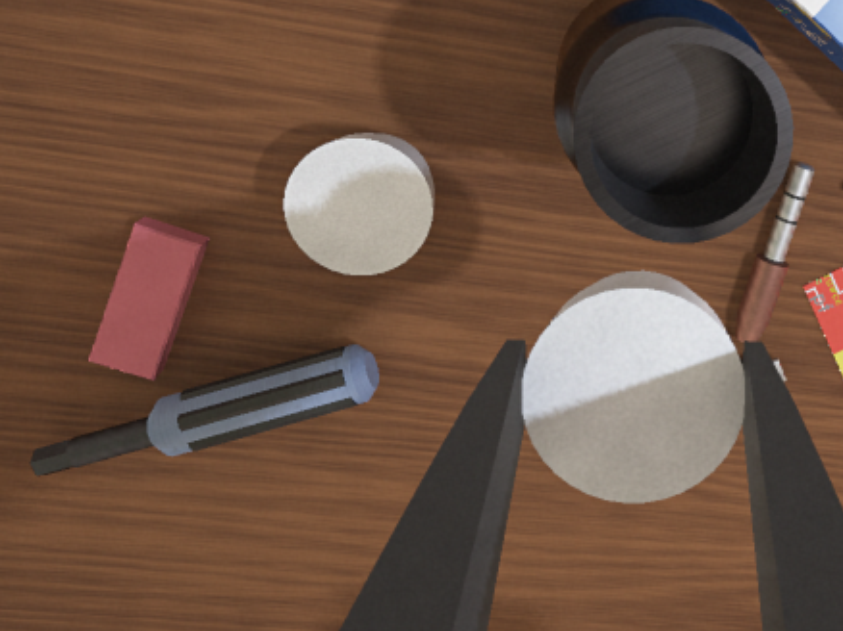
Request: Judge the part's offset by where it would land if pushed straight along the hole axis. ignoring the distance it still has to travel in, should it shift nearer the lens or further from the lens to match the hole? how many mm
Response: nearer the lens, 33.9 mm

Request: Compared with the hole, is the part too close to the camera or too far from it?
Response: Too far

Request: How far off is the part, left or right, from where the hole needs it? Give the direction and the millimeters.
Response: 19.8 mm left

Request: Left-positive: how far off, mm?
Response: 19.8 mm

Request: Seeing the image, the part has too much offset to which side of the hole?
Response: The left

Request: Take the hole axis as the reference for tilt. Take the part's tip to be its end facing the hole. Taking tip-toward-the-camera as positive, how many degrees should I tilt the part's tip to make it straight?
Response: 7 degrees

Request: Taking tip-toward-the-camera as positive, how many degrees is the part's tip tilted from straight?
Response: -7 degrees

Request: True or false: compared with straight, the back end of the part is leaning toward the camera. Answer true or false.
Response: true

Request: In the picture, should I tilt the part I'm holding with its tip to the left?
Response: Yes

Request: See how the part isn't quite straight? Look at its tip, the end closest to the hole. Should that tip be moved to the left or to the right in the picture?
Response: Left
